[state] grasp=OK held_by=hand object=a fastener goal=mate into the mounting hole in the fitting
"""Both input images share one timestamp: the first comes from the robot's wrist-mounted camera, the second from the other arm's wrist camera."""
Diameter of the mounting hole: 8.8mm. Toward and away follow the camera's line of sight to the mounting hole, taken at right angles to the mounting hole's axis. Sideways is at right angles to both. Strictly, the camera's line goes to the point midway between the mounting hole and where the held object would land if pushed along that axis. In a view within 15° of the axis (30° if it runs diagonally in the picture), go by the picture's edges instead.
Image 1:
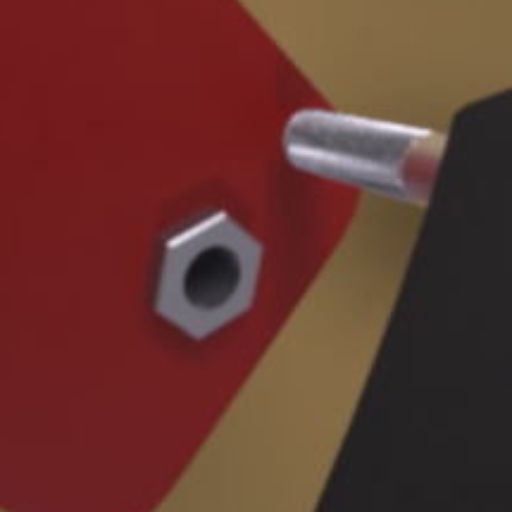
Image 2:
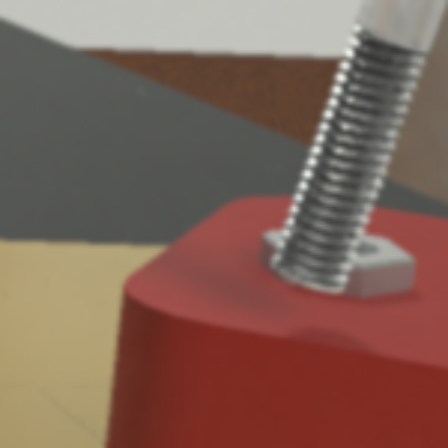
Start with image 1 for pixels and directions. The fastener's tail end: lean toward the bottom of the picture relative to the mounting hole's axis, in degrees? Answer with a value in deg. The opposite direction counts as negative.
-1
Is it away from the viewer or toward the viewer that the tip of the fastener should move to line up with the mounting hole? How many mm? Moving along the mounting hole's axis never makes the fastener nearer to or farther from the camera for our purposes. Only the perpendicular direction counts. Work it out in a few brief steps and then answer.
Image 1: tip at (309, 138), mounting hole at (212, 278)
Image 2: tip at (306, 278), mounting hole at (338, 244)
Let g be the gap along the axis, d the offset away from image 1's camera, and s the offset downward in image 1
s ≈ -21.3 mm
In image 1 it looks 1.3 mm out along the axis: 0.65 g + 0.75 d + 0.11 s = 1.3
In image 2 it looks -3.7 mm out along the axis: 0.98 g - 0.01 d + 0.22 s = -3.7
Solving: g = 1.0 mm, d = 4.0 mm
Final answer: toward, 4.0 mm
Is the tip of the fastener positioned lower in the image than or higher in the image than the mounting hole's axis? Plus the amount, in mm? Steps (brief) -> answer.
Tip at (309, 138), mounting hole at (212, 278)
Gap along the axis ≈ 0.9 mm
Pushed straight in, it lands at (304, 137)
Its miss has a component of 167.4 px toward the top of the picture
Scale that way ≈ 7.87 px/mm
Offset = 167.4 / 7.87 = 21.3 mm
Final answer: higher, 21.3 mm
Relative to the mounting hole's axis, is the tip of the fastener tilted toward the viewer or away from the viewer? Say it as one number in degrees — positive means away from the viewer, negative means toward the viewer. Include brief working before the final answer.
Tip at (309, 138)
20 mm back along its center line: (398, 161)
If it were straight, that would be at (422, 178)
The difference has a component of 25.6 px toward the viewer
At about 5.94 px/mm, that's 25.6 / 5.94 = 4.3 mm
Its tail end leans asin(4.3 / 20) = 12° that way, so its tip points away from the viewer
Final answer: 12
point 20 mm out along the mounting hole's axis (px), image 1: (315, 339)
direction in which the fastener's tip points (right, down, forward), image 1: [-0.55, -0.09, 0.83]
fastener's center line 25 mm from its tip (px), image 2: (389, 43)
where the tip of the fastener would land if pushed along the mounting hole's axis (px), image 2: (305, 287)
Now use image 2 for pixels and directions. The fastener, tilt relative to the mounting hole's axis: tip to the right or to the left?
left
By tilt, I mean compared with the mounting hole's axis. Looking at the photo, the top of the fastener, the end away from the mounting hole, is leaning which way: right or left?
right
